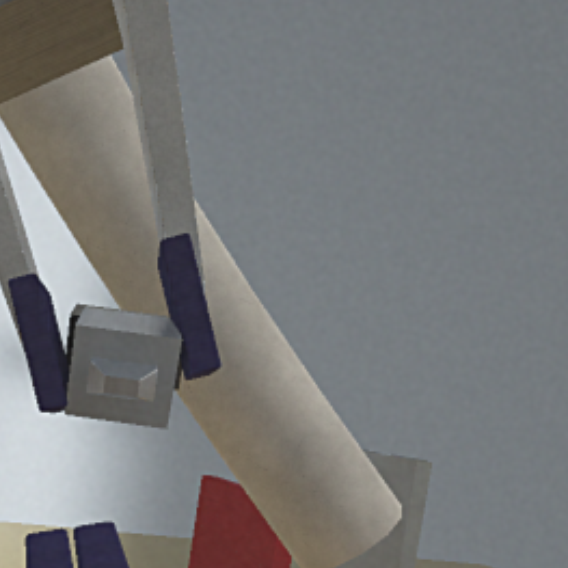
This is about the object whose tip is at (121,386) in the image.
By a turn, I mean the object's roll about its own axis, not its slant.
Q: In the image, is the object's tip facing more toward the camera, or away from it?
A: Toward
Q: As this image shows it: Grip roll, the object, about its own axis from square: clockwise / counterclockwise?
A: Clockwise
